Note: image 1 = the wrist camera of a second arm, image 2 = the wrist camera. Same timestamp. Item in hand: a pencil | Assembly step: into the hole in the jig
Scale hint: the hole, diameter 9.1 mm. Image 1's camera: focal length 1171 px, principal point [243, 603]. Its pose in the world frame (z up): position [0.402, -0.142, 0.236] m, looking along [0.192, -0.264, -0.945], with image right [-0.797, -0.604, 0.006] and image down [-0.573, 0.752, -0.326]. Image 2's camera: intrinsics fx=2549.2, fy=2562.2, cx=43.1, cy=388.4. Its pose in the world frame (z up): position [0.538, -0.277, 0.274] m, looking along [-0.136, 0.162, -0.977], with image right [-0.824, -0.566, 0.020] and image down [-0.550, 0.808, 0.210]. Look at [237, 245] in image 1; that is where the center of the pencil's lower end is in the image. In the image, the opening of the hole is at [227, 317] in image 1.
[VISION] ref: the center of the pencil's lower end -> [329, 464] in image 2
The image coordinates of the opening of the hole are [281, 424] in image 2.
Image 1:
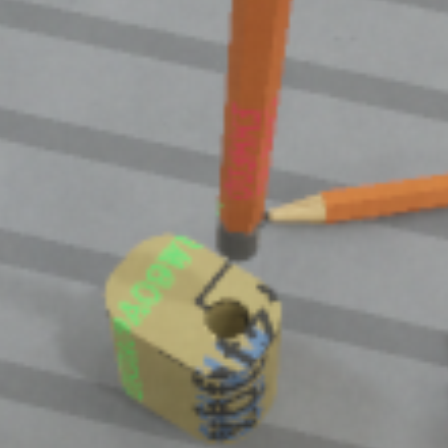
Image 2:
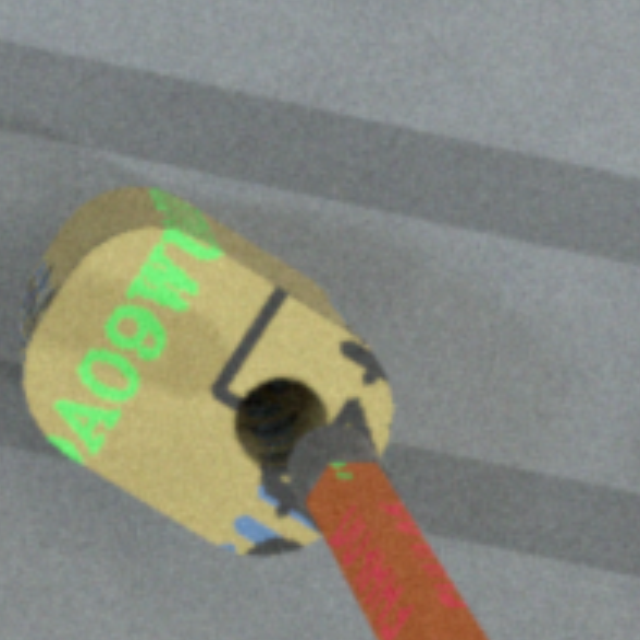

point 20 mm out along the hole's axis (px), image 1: [226, 258]
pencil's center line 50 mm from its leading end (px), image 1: [256, 58]
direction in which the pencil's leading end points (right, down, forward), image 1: [-0.06, 0.24, 0.97]
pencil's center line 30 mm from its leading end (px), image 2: [400, 586]
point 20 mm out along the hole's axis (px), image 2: [306, 473]
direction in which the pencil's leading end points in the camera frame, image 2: [-0.08, -0.29, 0.95]
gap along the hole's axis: 2.2 cm
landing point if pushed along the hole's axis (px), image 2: [300, 410]
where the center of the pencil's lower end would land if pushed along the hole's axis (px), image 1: [237, 312]

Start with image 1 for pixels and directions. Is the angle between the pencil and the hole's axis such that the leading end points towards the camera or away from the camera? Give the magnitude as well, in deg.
away, 5°

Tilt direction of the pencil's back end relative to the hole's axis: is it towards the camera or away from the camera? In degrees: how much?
towards, 5°

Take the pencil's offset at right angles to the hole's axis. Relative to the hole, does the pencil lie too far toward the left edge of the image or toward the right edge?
It lies too far toward the right edge.

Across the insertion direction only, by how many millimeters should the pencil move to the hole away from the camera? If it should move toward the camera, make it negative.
-1 mm

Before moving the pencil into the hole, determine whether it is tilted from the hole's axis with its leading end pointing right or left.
left

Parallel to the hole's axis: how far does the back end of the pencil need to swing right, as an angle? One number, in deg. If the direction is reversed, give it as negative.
-3

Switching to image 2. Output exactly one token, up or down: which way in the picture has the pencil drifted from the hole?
up

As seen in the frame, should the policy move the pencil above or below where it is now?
Below

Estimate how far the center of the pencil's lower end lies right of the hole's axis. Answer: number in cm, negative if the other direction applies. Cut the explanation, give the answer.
0.2

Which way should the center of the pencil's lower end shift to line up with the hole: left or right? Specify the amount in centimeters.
left, 0.2 cm
